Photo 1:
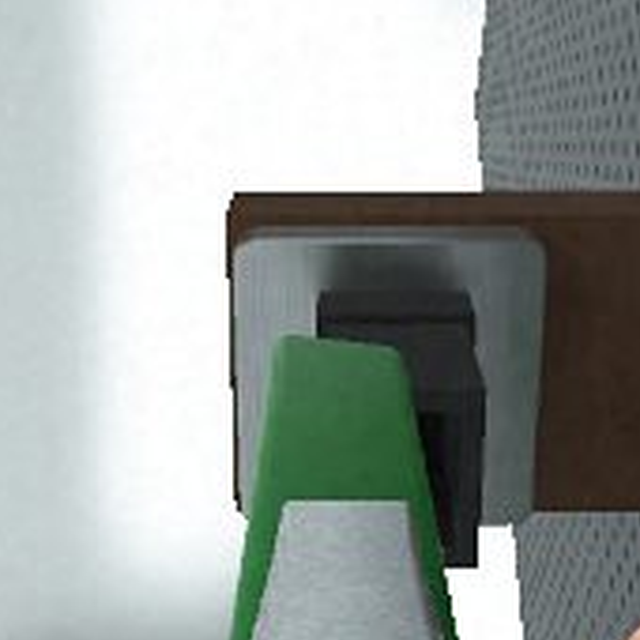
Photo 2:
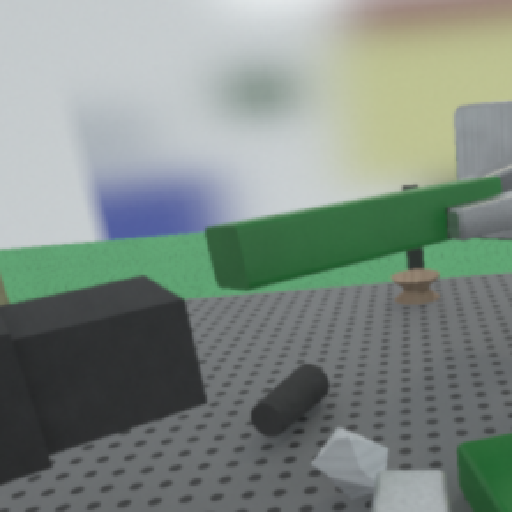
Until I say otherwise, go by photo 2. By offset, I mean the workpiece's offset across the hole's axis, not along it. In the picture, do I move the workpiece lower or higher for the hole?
Move it lower in the picture.
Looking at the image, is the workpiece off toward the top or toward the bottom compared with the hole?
It's off toward the top of the image.
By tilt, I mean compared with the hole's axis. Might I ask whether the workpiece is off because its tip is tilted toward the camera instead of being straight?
Yes
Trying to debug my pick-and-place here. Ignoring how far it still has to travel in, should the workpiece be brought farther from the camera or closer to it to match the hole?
Closer
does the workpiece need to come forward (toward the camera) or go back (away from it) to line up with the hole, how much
forward, 17.0 mm
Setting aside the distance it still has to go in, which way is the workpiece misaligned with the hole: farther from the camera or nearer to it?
Farther
